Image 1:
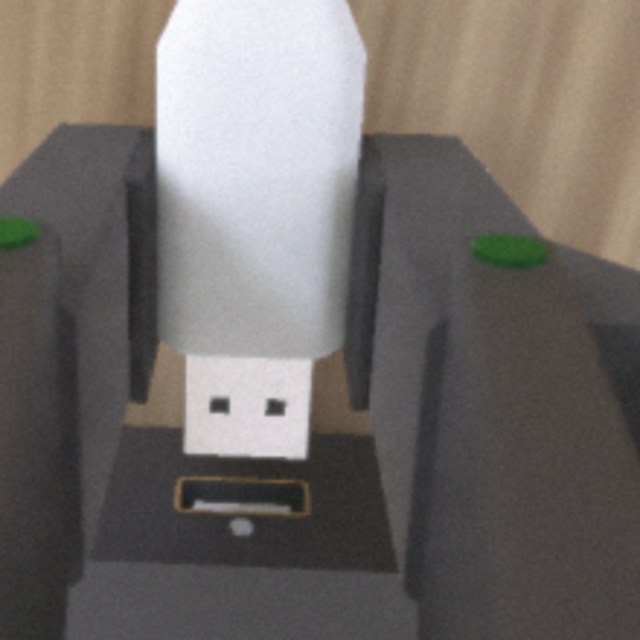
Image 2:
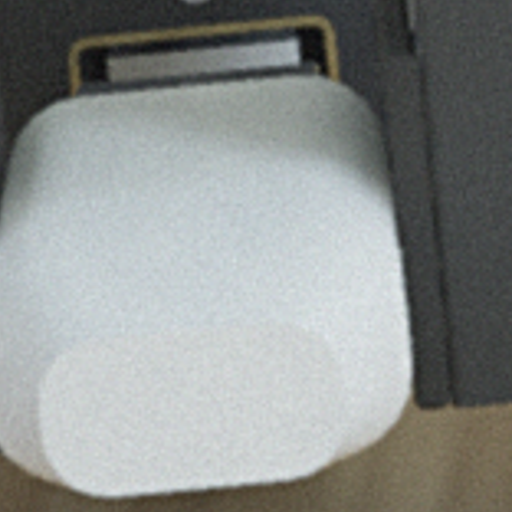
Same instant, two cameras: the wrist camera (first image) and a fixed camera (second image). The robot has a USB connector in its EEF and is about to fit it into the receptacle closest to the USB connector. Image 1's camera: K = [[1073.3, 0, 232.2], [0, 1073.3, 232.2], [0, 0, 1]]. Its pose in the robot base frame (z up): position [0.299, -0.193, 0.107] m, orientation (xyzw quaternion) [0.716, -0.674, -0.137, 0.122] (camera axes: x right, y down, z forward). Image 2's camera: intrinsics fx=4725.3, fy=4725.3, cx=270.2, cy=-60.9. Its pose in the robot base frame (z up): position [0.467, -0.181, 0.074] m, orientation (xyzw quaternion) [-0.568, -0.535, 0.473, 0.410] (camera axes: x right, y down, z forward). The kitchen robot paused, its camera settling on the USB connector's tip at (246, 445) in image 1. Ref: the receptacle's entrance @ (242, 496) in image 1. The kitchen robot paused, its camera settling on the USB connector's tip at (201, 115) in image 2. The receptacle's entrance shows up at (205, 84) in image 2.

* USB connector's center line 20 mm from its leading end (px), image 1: (253, 258)
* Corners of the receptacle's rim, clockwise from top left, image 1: (181, 478), (304, 483), (306, 514), (177, 508)
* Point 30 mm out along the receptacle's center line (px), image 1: (252, 216)
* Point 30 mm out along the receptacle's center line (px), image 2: (202, 250)
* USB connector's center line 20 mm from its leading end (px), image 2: (197, 229)
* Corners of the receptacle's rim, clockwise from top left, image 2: (75, 47), (324, 22), (334, 120), (86, 145)
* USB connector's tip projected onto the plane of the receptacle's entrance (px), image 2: (201, 86)
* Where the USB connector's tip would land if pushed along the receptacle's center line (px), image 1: (244, 495)

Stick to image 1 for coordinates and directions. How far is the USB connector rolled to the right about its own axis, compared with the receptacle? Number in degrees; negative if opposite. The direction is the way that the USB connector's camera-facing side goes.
0

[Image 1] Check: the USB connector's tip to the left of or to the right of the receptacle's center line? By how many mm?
0 mm
